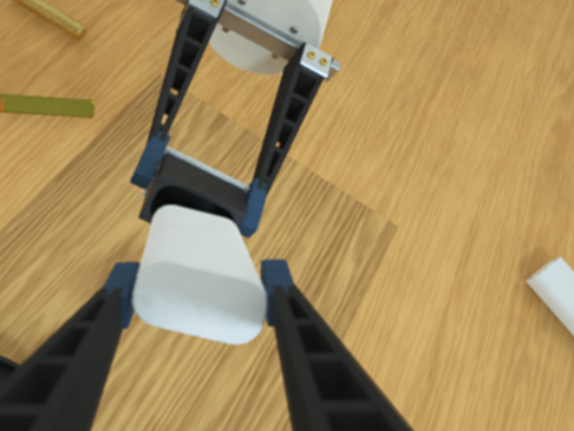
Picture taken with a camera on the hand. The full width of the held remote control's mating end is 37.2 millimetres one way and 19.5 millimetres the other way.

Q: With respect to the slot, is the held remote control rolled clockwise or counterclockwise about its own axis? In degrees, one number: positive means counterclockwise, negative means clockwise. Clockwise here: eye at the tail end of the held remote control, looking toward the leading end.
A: 12.1

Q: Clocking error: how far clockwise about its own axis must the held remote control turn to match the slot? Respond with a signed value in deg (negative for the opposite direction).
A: 12.1

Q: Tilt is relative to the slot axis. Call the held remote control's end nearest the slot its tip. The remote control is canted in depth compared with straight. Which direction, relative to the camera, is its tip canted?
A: Away from the camera

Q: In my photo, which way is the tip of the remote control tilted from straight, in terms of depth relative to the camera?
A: Away from the camera

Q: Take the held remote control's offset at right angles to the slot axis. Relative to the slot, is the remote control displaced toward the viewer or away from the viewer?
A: Away from the viewer

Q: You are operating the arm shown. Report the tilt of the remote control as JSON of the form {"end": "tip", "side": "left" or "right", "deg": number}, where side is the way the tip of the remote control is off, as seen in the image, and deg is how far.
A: {"end": "tip", "side": "left", "deg": 2.4}

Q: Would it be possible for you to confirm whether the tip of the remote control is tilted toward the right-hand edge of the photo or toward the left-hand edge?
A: It is tilted toward the left-hand edge.

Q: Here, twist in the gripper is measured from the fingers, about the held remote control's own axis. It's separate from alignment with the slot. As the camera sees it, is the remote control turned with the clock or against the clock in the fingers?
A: with

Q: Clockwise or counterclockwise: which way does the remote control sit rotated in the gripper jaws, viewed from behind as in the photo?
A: Clockwise
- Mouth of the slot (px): [192, 216]
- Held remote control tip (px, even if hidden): [194, 233]
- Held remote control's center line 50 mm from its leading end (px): [197, 268]
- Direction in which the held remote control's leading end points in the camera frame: [-0.05, -0.15, 0.99]
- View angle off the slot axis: 26.0°
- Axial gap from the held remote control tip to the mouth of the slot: 12.6 mm
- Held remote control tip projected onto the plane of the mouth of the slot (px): [195, 220]
